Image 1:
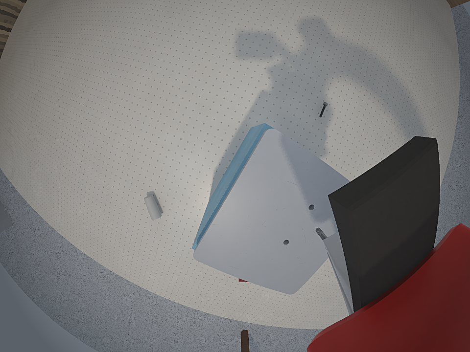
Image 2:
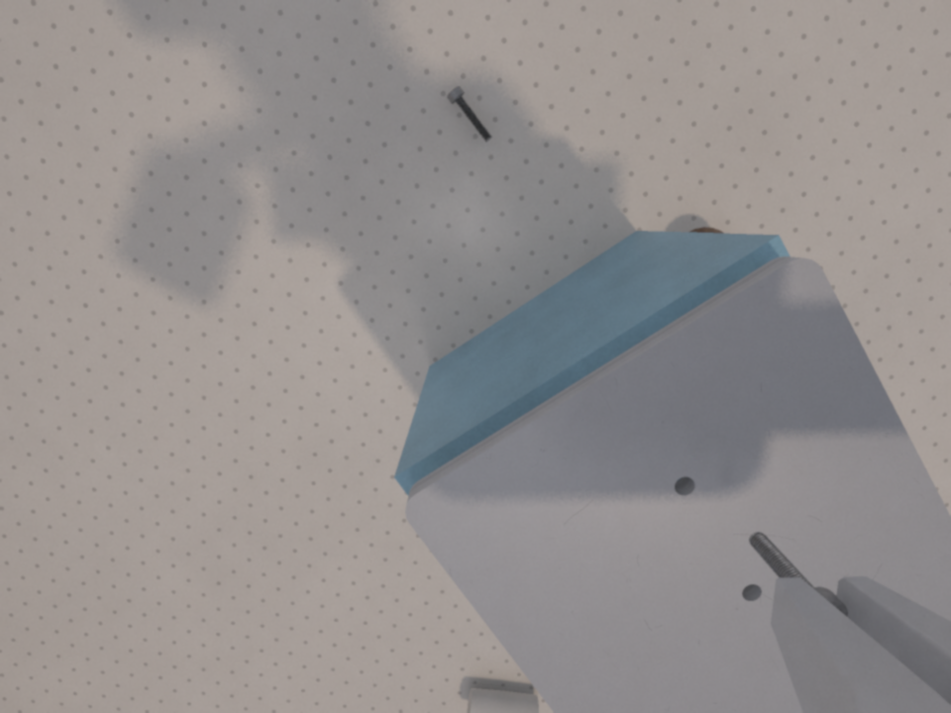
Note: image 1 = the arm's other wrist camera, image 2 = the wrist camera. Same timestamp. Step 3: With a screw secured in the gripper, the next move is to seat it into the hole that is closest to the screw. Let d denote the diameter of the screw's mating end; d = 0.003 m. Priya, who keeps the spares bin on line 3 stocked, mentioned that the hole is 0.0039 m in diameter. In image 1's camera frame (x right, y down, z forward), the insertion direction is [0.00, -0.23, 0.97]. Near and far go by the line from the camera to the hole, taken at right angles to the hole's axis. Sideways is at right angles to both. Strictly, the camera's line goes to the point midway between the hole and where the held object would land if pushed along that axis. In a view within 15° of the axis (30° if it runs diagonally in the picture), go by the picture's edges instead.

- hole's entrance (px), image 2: (684, 486)
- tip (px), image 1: (317, 229)
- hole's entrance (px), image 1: (311, 207)
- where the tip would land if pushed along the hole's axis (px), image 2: (725, 503)
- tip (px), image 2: (757, 539)
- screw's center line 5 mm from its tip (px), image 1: (321, 234)
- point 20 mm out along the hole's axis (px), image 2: (731, 544)
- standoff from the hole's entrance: 13 mm
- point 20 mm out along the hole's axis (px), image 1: (325, 221)
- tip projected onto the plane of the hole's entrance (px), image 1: (310, 220)
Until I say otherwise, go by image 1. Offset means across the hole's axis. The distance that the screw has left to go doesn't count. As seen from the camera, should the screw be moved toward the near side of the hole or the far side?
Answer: near
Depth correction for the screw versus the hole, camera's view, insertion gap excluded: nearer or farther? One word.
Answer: nearer
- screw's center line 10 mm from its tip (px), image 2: (789, 574)
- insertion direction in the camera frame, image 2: [0.00, -0.23, 0.97]
